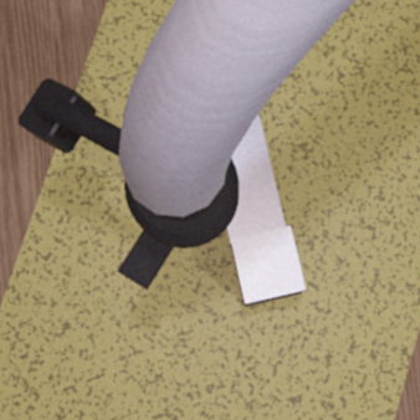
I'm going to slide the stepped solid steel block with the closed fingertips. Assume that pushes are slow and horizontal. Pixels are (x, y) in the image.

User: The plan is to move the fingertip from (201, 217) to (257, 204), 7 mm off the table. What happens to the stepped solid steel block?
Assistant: It slides, and turns clockwise by about 30° (seen from above).
